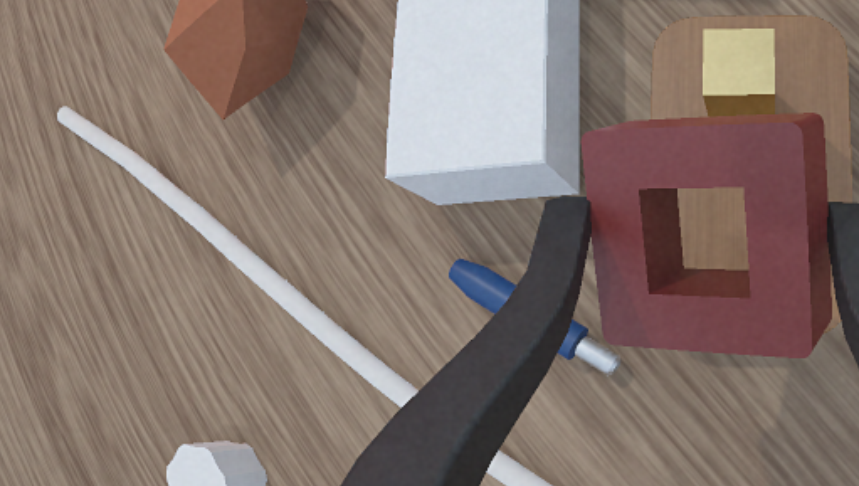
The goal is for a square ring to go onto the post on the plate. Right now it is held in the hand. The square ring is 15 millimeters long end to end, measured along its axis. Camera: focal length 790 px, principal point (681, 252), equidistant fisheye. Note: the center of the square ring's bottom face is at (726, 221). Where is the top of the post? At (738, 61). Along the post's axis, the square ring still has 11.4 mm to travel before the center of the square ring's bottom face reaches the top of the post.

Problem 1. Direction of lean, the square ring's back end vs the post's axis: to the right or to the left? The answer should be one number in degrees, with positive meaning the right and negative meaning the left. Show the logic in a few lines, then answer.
Leading end at (726, 221)
10 mm back along its center line: (704, 235)
If it were straight, that would be at (722, 209)
The difference has a component of 21.9 px to the left
At about 6.48 px/mm, that's 21.9 / 6.48 = 3.4 mm
Its back end leans asin(3.4 / 10) = 20° that way, so its leading end points to the right
So: -20
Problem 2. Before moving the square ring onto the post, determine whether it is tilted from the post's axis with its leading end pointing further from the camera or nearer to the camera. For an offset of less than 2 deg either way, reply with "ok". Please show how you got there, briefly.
Leading end at (726, 221)
10 mm back along its center line: (704, 235)
If it were straight, that would be at (722, 209)
The difference has a component of 21.8 px nearer to the camera
At about 6.37 px/mm, that's 21.8 / 6.37 = 3.4 mm
Its back end leans asin(3.4 / 10) = 20° that way, so its leading end points further from the camera
So: further
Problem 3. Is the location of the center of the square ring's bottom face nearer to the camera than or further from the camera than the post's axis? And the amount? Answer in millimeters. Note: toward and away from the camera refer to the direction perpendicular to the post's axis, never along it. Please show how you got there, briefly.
Leading end at (726, 221), post at (738, 61)
Gap along the axis ≈ 11.4 mm
Pushed straight on, it lands at (730, 233)
Its miss has a component of 168.2 px nearer to the camera
Scale that way ≈ 5.19 px/mm
Offset = 168.2 / 5.19 = 32.4 mm
So: 32.4 mm nearer
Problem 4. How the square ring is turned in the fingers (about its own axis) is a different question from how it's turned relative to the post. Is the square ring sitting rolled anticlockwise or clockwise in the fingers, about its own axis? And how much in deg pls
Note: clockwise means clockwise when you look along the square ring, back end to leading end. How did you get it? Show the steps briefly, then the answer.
Across its leading end, its midline runs from (718, 116) to (733, 320)
Square in the fingers, that would run from (728, 116) to (723, 319)
So it's rolled about 6° anticlockwise
So: 6 deg anticlockwise
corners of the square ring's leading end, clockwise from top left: (622, 121), (823, 112), (832, 325), (641, 315)
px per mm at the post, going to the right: 5.3
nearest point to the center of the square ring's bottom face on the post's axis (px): (735, 37)
